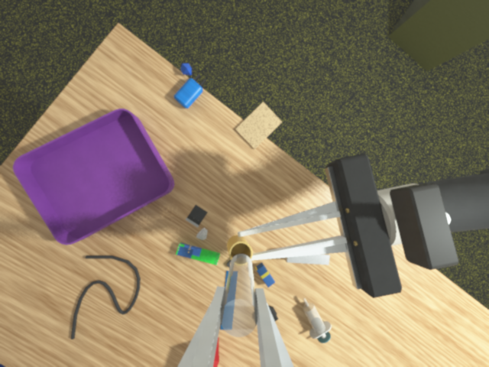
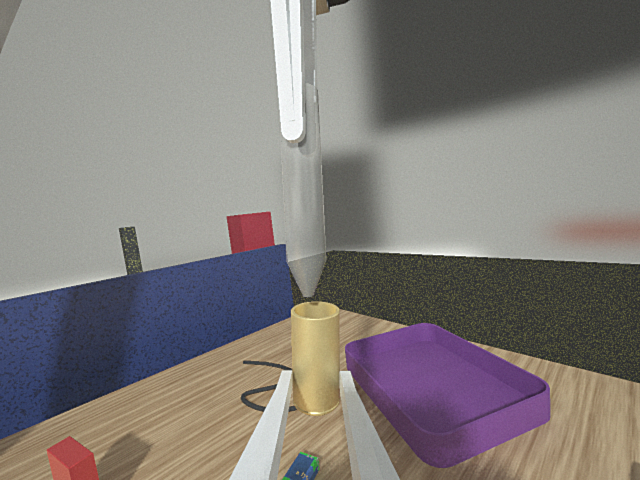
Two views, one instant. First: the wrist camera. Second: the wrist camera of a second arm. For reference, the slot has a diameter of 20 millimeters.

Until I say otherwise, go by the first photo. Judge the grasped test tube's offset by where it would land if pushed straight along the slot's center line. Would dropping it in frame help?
No

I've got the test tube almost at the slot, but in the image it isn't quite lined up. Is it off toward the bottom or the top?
bottom

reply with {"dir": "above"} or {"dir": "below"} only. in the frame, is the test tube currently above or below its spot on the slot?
{"dir": "below"}

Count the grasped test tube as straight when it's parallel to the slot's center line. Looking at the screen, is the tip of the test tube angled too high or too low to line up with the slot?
Too high

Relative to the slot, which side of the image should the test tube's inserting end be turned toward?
Left

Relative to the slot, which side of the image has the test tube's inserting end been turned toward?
Right
